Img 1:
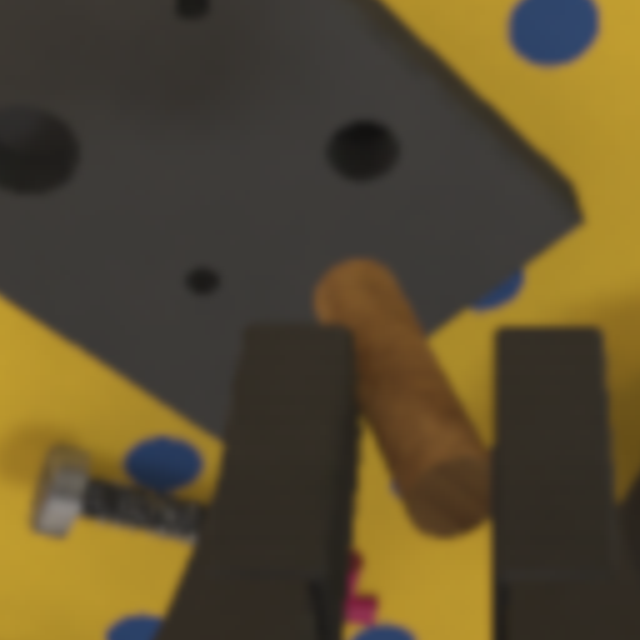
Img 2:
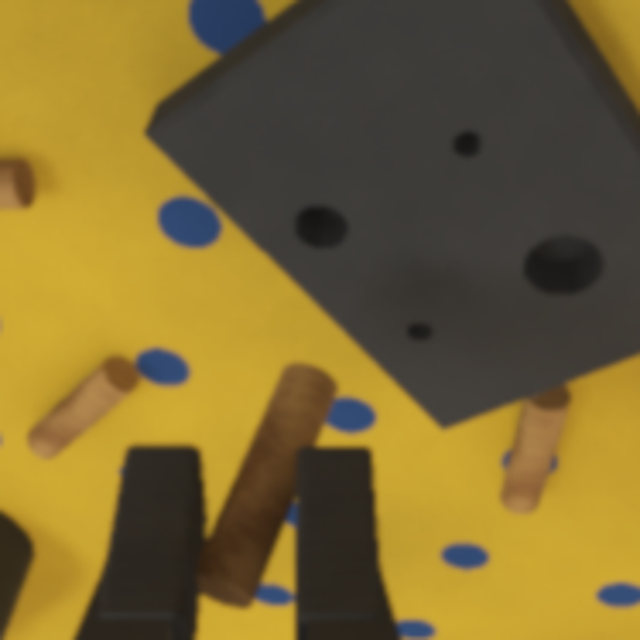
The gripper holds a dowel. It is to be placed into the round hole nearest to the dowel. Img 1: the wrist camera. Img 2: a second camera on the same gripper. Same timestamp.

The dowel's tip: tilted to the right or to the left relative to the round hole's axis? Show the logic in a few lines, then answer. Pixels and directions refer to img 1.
Tip at [355, 296]
20 mm back along its center line: [418, 422]
If it were straight, that would be at [370, 457]
The difference has a component of 51.5 px to the right
At about 12.8 px/mm, that's 51.5 / 12.8 = 4.0 mm
Its back end leans asin(4.0 / 20) = 12° that way, so its tip points to the left
Answer: left

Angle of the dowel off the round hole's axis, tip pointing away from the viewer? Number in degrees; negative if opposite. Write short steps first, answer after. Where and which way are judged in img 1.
Tip at [355, 296]
20 mm back along its center line: [418, 422]
If it were straight, that would be at [370, 457]
The difference has a component of 23.9 px toward the viewer
At about 9.1 px/mm, that's 23.9 / 9.1 = 2.6 mm
Its back end leans asin(2.6 / 20) = 7° that way, so its tip points away from the viewer
Answer: 7

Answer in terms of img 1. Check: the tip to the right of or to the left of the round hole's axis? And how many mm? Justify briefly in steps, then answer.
Tip at [355, 296], round hole at [363, 151]
Gap along the axis ≈ 27.1 mm
Pushed straight in, it lands at [341, 132]
Its miss has a component of 19.9 px to the left
Scale that way ≈ 9.59 px/mm
Offset = 19.9 / 9.59 = 2.1 mm
Answer: left, 2.1 mm

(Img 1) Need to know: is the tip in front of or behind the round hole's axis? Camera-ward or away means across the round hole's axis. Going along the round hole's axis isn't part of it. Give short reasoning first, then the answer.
Img 1: tip at [355, 296], round hole at [363, 151]
Img 2: tip at [309, 381], round hole at [320, 227]
Let g be the gap along the axis, d the offset away from img 1's camera, and s the offset to the right in img 1
s ≈ -2.1 mm
In img 1 it looks 12.8 mm out along the axis: 0.55 g + 0.83 d + 0.01 s = 12.8
In img 2 it looks 18.9 mm out along the axis: 0.63 g - 0.76 d + 0.13 s = 18.9
Solving: g = 27.3 mm, d = -2.6 mm
Answer: in front
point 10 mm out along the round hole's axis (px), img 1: [369, 206]
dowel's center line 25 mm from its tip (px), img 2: [236, 554]
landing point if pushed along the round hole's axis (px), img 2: [335, 243]

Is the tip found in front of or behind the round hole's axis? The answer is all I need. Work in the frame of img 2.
behind

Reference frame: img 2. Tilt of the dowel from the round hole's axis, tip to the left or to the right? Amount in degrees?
right, 10 degrees

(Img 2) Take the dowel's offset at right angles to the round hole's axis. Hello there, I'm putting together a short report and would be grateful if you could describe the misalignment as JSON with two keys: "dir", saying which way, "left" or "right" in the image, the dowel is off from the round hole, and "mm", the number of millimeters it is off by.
{"dir": "right", "mm": 2.4}
